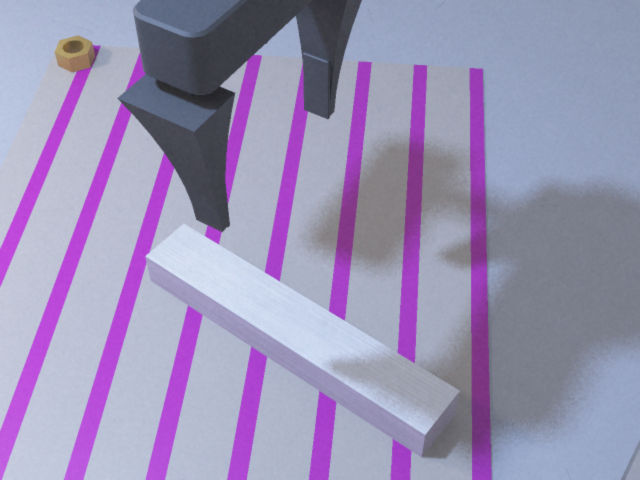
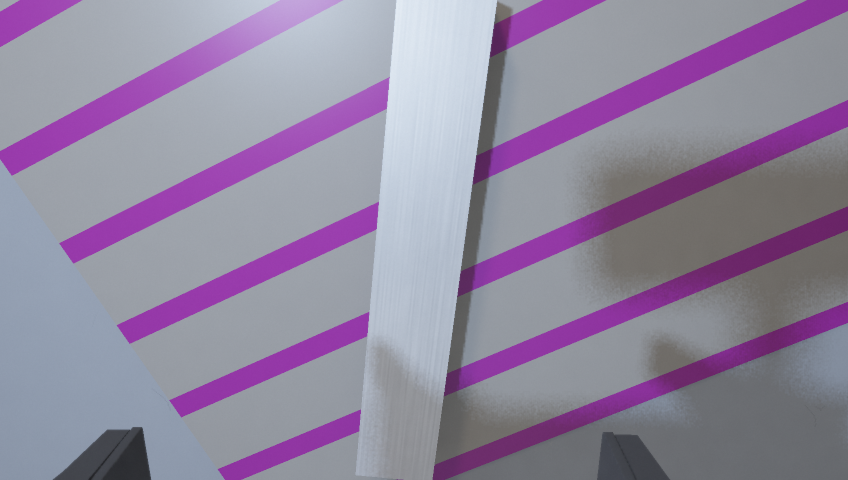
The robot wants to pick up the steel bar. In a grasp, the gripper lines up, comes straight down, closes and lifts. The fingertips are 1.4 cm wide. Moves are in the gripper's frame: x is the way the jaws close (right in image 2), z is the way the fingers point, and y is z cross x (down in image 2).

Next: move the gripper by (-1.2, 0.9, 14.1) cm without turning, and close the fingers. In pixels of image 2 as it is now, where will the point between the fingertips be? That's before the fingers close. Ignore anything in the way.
(375, 255)

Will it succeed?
Yes.
